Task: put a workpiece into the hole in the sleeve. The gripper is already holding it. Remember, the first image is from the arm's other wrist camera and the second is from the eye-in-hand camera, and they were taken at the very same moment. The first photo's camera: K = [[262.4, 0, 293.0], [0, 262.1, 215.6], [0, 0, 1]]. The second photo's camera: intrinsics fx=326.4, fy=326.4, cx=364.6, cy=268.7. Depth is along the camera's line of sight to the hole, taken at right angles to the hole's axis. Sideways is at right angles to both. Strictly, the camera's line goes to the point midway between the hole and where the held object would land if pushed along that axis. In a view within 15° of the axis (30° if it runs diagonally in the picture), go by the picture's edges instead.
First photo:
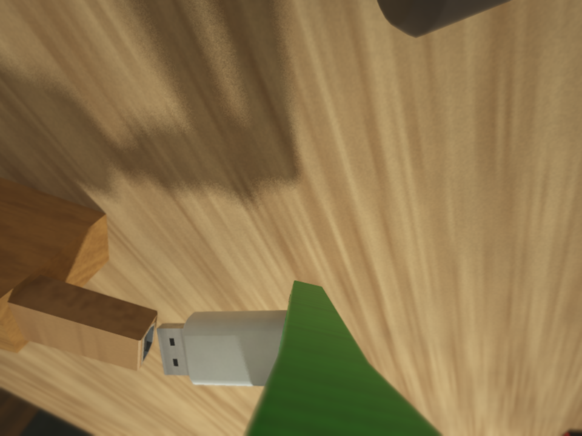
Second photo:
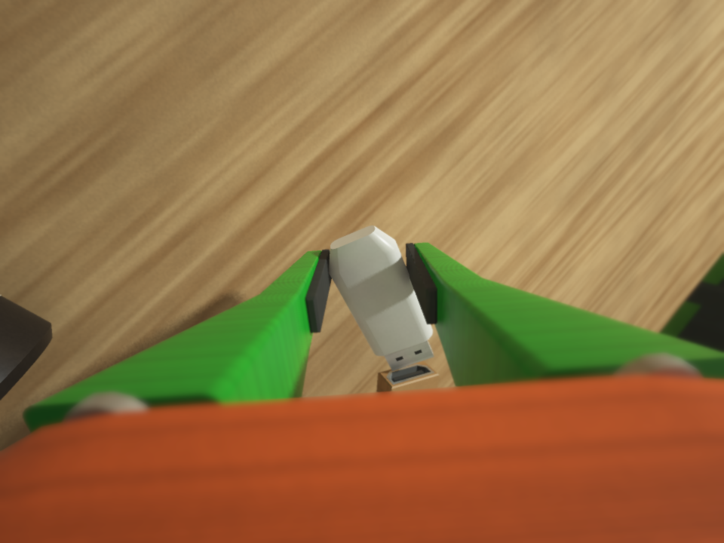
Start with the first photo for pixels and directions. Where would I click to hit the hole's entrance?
(148, 342)
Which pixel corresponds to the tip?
(164, 346)
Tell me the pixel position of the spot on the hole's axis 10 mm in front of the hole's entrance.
(183, 352)
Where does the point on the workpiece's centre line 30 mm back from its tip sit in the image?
(266, 347)
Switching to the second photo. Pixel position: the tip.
(412, 359)
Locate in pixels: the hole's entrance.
(408, 372)
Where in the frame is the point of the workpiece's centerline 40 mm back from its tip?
(362, 258)
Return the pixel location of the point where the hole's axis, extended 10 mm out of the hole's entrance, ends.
(411, 345)
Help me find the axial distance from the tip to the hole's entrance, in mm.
4.5 mm
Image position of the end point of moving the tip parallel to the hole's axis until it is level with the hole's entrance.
(410, 371)
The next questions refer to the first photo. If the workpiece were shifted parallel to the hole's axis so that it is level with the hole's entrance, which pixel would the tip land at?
(149, 342)
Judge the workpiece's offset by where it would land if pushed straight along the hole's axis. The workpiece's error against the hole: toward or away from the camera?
Away
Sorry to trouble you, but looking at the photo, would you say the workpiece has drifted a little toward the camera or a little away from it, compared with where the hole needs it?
away
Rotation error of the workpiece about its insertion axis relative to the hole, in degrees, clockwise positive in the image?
+26
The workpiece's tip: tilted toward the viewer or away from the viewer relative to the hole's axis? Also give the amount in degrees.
away, 26°
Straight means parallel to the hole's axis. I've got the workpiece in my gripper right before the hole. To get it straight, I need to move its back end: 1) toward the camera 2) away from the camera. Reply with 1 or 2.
2
